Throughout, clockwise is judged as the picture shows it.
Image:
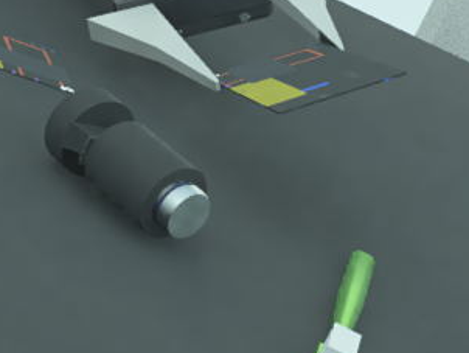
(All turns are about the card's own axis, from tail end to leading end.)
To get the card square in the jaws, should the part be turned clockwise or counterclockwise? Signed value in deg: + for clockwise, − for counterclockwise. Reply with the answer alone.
2
